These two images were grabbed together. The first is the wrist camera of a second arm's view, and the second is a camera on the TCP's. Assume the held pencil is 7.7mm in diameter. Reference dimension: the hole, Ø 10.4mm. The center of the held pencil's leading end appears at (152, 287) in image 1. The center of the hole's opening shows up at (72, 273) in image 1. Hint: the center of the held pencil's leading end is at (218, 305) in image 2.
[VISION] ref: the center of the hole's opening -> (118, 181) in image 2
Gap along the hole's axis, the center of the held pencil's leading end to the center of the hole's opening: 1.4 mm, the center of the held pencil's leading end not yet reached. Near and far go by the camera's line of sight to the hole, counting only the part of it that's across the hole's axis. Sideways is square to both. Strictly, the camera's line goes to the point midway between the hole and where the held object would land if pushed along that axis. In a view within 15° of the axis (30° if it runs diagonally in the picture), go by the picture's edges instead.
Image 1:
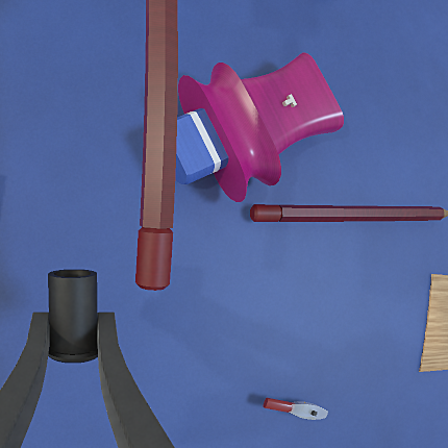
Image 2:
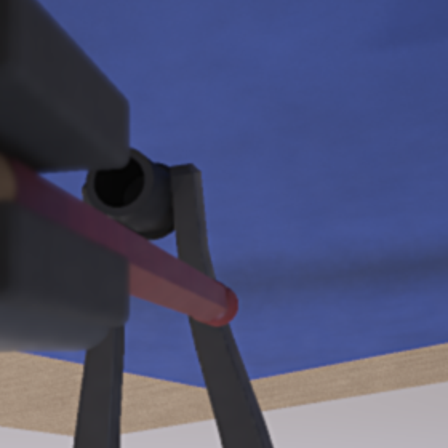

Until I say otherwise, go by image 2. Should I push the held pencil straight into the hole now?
No. Swing the held pencil's tail end 3° away from the viewer, pivoting on its leading end. Shift the held pencil 11 mm toward the top of the picture and 30 mm away from the viewer. Then push it straight in.
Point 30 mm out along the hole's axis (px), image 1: (70, 165)
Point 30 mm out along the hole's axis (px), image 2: (66, 147)
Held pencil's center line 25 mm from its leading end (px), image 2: (195, 295)
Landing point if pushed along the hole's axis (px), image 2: (219, 306)
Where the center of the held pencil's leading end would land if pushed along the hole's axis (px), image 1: (152, 293)
